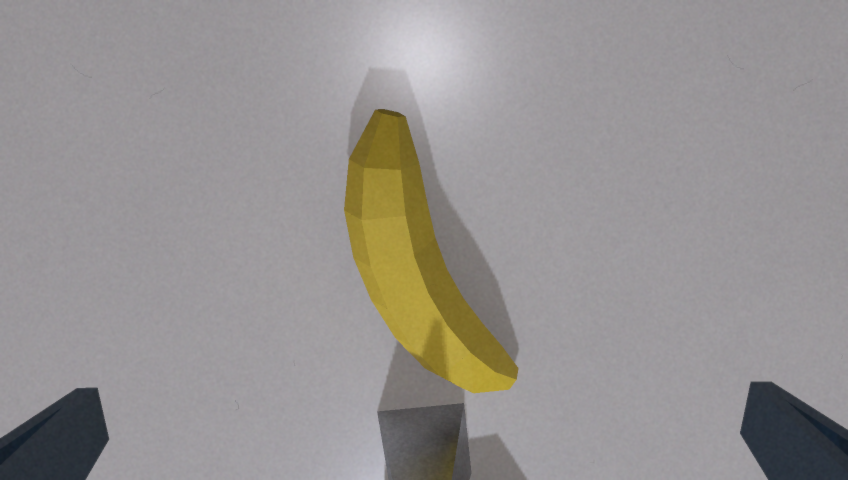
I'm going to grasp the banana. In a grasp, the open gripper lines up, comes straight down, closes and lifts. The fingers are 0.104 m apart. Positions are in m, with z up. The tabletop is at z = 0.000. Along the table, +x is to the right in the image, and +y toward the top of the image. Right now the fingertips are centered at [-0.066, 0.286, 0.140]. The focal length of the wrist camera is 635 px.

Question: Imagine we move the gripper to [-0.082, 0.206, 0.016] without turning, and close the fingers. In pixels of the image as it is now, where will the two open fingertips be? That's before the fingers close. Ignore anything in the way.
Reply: [250, 389] and [516, 387]

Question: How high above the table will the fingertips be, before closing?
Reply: 0.016 m

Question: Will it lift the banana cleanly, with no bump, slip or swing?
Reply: No

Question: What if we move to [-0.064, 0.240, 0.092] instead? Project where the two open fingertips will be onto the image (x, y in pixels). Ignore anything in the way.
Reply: [234, 448] and [633, 444]

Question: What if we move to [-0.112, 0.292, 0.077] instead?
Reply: [35, 241] and [448, 237]
